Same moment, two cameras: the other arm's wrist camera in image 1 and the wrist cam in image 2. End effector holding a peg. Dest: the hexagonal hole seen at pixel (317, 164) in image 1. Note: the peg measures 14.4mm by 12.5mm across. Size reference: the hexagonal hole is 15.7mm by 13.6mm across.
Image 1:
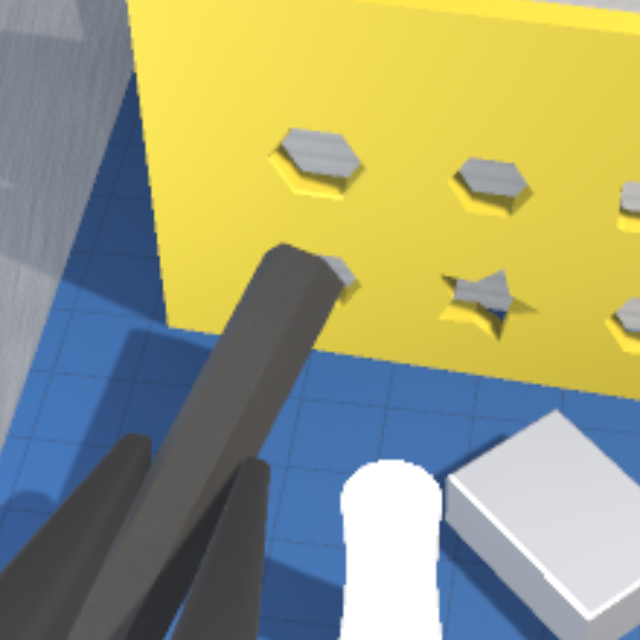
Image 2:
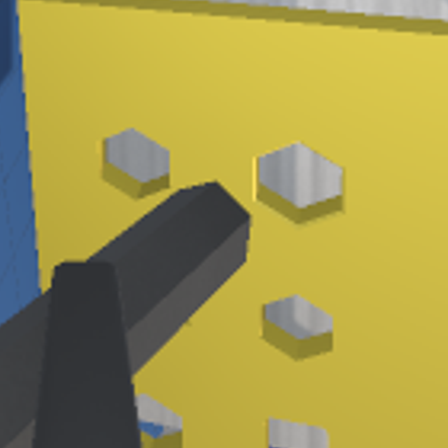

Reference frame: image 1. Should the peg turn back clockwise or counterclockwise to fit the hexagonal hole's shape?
counterclockwise
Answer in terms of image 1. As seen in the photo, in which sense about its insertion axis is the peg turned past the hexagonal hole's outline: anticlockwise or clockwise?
clockwise
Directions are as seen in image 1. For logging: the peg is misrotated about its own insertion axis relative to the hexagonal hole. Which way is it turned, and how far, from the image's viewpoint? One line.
clockwise 3.5 degrees
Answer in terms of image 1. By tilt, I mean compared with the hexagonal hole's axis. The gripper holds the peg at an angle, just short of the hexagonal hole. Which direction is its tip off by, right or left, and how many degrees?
Right, 9.0 degrees
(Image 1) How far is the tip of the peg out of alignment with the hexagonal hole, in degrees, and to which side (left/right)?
9.0 degrees, right
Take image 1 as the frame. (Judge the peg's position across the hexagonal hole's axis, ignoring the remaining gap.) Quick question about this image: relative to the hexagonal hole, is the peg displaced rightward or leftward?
It's displaced rightward.
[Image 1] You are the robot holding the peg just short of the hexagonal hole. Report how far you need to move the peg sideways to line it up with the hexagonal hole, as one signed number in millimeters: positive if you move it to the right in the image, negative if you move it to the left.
-3 mm
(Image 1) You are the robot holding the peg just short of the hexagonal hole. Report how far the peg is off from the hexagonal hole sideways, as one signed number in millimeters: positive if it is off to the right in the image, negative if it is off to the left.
+3 mm
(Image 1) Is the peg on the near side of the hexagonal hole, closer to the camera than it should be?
No
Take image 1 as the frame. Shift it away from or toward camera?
Toward
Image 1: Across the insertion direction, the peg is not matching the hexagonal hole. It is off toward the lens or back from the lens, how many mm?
Back from the lens, 11 mm.
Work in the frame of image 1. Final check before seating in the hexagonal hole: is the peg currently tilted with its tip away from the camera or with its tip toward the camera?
It is tilted with its tip 17.7° toward the camera.
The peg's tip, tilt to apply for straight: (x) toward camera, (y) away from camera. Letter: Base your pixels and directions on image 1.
y
